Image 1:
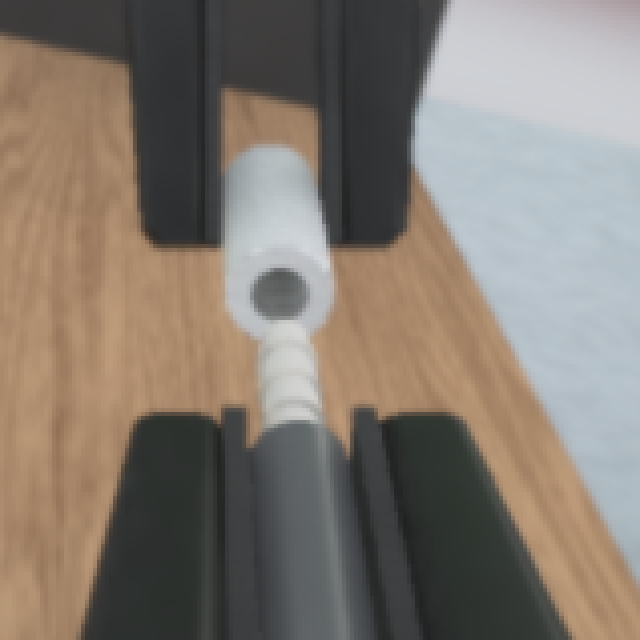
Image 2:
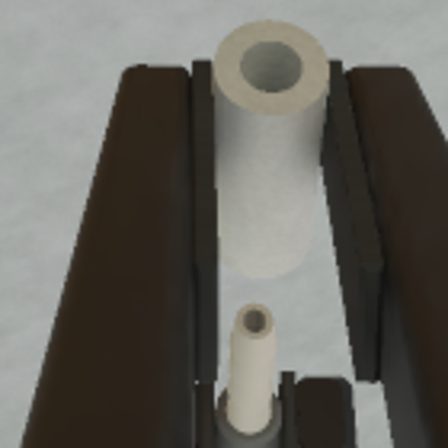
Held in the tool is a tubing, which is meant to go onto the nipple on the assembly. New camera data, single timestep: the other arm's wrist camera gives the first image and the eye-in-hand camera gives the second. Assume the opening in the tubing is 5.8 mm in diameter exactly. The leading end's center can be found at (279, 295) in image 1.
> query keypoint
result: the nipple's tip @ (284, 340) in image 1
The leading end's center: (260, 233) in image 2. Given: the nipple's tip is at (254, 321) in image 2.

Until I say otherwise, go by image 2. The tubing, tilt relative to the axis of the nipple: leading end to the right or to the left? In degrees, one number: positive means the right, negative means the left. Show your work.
Leading end at (260, 233)
20 mm back along its center line: (267, 123)
If it were straight, that would be at (267, 123)
The difference has a component of 0.2 px to the right
At about 10.39 px/mm, that's 0.2 / 10.39 = 0.0 mm
Its rear end leans asin(0.0 / 20) = 0° that way
Answer: 0

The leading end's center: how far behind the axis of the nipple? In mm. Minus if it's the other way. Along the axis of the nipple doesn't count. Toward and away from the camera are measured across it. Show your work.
Image 2: leading end at (260, 233), nipple at (254, 321)
Image 1: leading end at (279, 295), nipple at (284, 340)
Let g be the gap along the axis, d the offset away from image 2's camera, and s the offset to the right in image 2
s ≈ 0.0 mm
In image 2 it looks 8.7 mm out along the axis: 0.46 g + 0.89 d = 8.7
In image 1 it looks 4.4 mm out along the axis: 0.43 g - 0.9 d - 0.01 s = 4.4
Solving: g = 14.7 mm, d = 2.2 mm
Answer: 2.2
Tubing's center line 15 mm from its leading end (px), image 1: (273, 237)
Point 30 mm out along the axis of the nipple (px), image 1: (271, 217)
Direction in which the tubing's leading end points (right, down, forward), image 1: [0.00, 0.26, -0.97]
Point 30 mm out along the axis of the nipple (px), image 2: (264, 170)
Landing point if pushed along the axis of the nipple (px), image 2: (255, 302)
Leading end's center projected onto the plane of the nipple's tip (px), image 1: (286, 362)

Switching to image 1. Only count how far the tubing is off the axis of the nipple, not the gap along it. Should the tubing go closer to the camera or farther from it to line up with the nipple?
Closer

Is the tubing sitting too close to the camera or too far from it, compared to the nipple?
Too far
